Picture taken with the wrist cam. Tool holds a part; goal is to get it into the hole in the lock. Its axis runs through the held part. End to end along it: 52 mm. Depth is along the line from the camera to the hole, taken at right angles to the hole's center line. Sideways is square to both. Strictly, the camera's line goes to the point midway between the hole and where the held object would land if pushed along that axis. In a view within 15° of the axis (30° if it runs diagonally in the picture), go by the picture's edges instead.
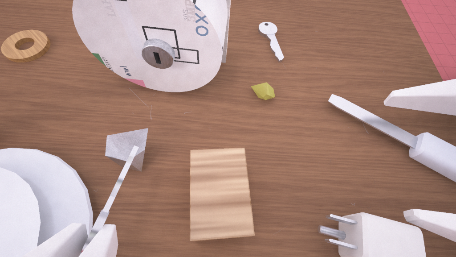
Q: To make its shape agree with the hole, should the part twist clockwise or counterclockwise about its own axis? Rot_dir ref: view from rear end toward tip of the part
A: counterclockwise

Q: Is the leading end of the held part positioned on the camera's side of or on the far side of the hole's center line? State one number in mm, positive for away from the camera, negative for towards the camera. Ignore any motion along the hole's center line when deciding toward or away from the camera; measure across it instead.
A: 7.2

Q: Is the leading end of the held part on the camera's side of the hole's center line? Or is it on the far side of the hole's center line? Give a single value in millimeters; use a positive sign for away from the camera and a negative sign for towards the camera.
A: 7.2

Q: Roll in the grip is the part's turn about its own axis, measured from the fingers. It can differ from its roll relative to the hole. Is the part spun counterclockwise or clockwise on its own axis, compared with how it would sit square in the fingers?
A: clockwise
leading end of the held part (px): (136, 146)
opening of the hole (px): (157, 58)
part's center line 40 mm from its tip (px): (99, 224)
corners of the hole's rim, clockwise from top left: (153, 52), (158, 52), (161, 63), (156, 63)
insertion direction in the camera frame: [0.09, -0.88, 0.46]
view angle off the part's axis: 74°
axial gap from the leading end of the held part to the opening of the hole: 57.4 mm
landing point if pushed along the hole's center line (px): (160, 67)
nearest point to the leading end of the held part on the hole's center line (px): (130, 140)
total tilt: 9°
